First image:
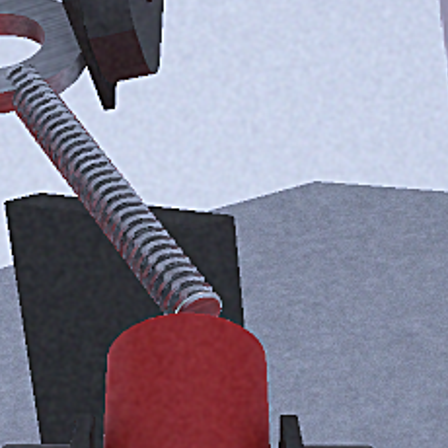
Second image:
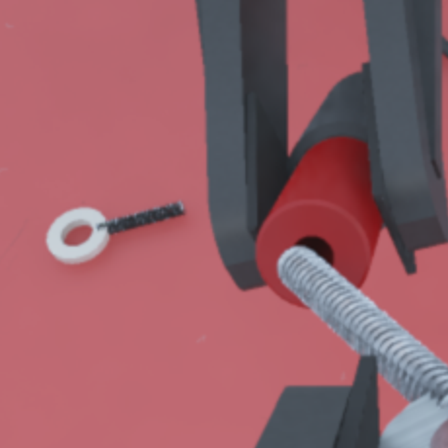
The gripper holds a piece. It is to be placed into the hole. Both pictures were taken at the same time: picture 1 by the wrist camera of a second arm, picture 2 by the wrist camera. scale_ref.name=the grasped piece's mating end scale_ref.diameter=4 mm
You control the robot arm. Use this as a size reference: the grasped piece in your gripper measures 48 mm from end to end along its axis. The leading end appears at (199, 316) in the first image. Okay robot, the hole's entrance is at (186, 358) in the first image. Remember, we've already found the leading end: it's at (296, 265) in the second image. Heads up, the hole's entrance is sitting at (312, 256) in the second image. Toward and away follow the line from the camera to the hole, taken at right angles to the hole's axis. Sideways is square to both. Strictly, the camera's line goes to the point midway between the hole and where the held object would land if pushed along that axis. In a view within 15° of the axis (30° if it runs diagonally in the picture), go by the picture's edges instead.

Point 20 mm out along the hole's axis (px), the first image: (186, 155)
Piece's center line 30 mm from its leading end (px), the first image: (37, 104)
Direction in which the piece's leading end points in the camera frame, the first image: [0.43, 0.64, -0.64]
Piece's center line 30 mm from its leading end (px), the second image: (437, 392)
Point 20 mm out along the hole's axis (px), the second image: (276, 338)
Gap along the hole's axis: 0.34 cm
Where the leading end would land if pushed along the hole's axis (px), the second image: (301, 253)
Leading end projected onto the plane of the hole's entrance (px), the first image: (199, 354)

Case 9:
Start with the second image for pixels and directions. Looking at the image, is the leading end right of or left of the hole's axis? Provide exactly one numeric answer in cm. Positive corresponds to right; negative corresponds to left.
-0.10

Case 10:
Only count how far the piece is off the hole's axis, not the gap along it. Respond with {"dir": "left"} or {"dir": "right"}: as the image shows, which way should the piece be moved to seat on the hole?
{"dir": "right"}

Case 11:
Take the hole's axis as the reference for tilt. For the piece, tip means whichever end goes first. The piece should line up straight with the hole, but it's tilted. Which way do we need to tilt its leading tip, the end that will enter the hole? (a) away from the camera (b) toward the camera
b

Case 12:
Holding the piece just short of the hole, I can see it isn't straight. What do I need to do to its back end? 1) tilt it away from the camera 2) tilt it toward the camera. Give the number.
1

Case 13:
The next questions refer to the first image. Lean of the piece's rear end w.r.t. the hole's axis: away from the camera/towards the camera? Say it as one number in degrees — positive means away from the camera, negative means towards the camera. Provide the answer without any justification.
8
